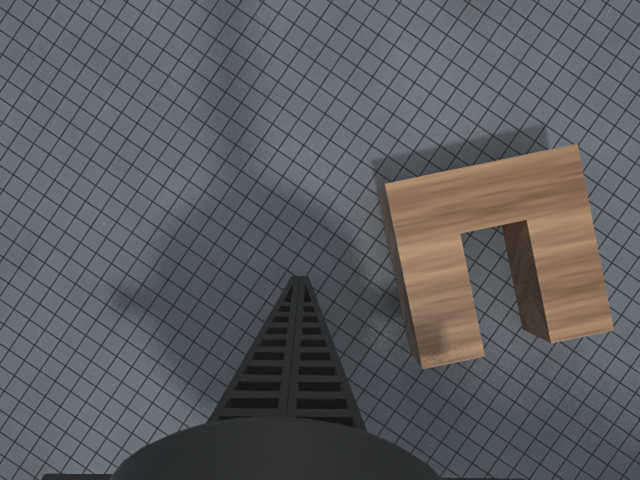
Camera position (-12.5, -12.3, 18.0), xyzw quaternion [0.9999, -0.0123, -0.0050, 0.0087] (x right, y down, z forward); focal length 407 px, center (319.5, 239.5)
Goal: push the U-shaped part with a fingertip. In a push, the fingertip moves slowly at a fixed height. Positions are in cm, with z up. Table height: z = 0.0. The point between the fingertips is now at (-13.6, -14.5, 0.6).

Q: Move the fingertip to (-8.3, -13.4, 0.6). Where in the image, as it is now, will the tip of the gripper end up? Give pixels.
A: (424, 257)

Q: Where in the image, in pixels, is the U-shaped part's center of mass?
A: (485, 246)

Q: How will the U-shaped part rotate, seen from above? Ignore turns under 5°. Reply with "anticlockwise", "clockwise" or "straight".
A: straight

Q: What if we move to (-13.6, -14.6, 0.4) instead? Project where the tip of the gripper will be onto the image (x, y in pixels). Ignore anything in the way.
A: (300, 288)

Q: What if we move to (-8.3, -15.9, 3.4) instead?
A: (445, 331)

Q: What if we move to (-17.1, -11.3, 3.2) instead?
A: (199, 208)

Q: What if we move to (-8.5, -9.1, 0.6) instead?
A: (416, 155)
